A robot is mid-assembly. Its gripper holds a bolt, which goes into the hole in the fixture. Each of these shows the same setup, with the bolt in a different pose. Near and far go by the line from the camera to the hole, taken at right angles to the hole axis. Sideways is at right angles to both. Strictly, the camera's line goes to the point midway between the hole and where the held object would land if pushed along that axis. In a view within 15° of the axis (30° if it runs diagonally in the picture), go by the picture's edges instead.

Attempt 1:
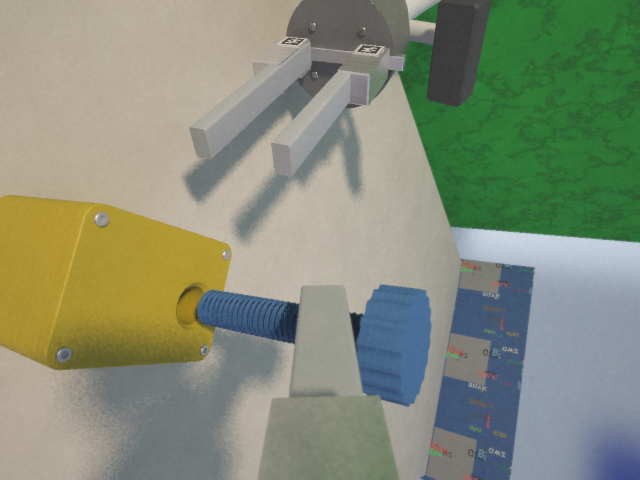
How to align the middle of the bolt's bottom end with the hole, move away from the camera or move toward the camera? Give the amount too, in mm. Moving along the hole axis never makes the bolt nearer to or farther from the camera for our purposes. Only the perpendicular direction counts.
Toward, 2 mm
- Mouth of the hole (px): [194, 306]

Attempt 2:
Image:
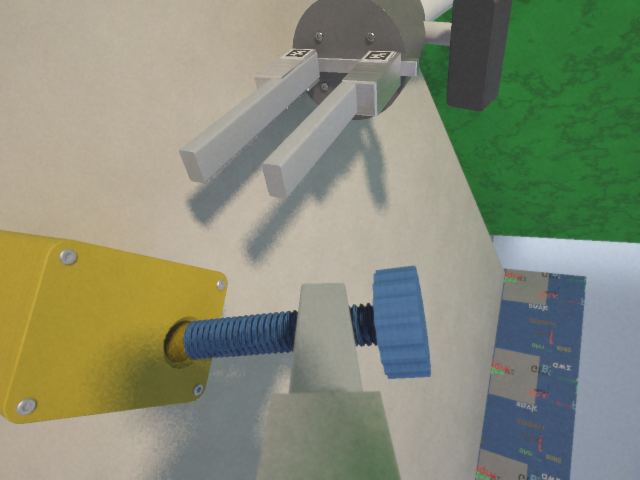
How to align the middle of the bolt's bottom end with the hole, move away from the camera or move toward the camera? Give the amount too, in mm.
Toward, 1 mm
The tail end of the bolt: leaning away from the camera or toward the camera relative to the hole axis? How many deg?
Away, 12°
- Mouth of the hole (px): [185, 342]

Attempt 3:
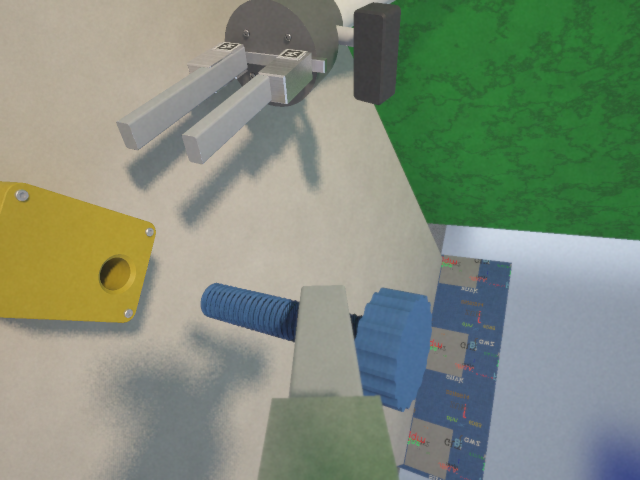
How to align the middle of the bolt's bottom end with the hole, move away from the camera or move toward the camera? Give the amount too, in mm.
Toward, 1 mm
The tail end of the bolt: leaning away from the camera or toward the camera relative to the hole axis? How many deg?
Toward, 2°
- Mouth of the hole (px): [118, 274]
